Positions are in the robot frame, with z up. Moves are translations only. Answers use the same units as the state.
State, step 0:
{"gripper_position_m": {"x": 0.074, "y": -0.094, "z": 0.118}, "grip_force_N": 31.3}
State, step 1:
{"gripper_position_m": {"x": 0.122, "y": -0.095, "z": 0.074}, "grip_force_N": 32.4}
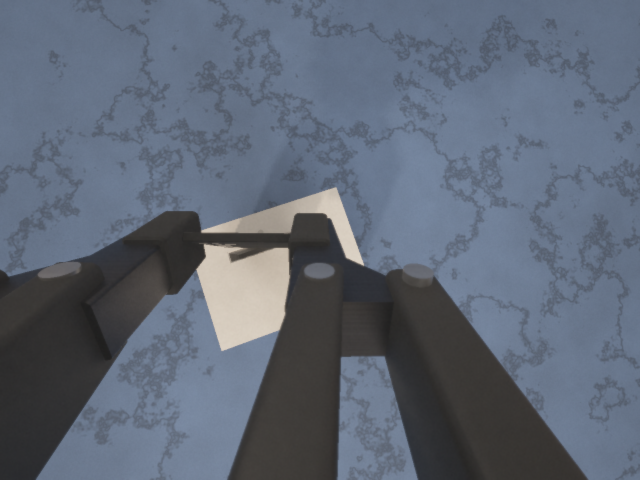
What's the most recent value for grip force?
32.4 N

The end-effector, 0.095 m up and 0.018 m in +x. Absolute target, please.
{"x": 0.140, "y": -0.095, "z": 0.169}
